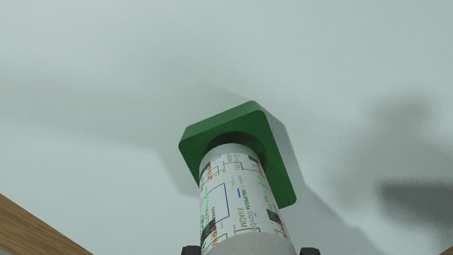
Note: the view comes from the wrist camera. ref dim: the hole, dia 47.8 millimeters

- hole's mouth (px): (235, 161)
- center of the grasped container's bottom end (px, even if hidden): (229, 167)
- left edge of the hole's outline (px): (205, 164)
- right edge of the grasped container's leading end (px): (256, 164)
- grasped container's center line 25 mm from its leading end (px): (234, 190)
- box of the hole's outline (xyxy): [205, 133, 265, 188]
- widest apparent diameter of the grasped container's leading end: 55 px
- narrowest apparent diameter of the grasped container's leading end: 44 px
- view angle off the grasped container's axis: 37°
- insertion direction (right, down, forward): [-0.02, -0.31, 0.95]
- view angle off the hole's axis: 26°
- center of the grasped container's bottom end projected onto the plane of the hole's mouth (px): (229, 163)
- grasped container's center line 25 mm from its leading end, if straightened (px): (230, 185)
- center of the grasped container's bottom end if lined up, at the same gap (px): (235, 165)
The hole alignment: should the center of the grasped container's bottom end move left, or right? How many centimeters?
0.5 cm right
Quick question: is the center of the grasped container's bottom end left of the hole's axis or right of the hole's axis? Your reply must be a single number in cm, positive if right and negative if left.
-0.5
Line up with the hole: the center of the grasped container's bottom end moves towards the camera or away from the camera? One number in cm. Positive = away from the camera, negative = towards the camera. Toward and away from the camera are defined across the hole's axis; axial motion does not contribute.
-0.1
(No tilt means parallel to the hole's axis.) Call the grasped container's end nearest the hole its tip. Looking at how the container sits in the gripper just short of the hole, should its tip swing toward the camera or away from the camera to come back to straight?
Its tip should swing 10° away from the camera.
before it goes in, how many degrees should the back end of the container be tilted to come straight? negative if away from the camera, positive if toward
+10°
